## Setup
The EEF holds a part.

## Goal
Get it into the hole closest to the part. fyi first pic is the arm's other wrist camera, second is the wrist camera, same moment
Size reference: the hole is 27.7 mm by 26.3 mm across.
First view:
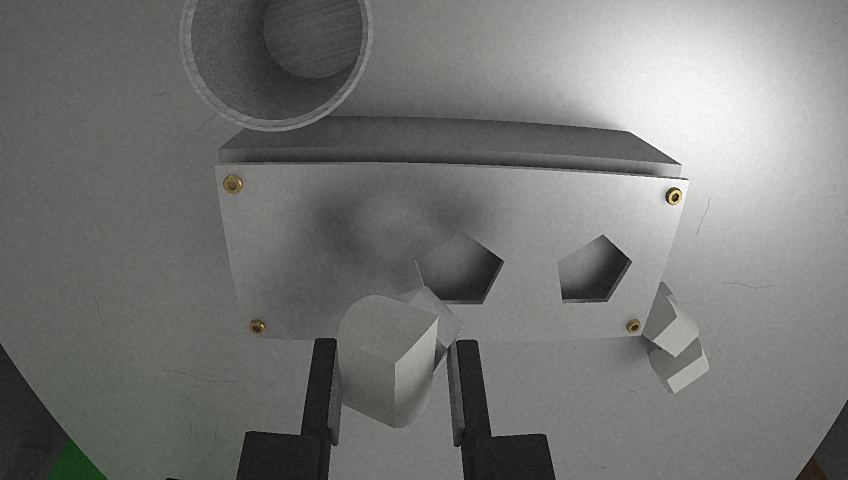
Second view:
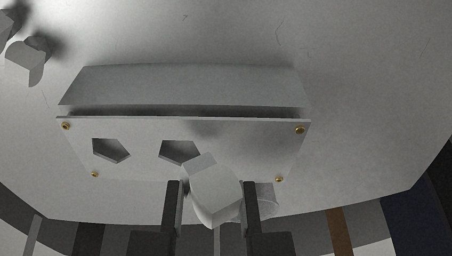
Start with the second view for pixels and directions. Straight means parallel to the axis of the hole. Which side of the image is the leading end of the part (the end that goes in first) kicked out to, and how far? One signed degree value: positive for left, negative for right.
30°

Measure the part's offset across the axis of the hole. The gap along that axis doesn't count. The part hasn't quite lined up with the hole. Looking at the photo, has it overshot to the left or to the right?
It has overshot to the right.

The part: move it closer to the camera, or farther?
Farther

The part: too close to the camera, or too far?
Too close
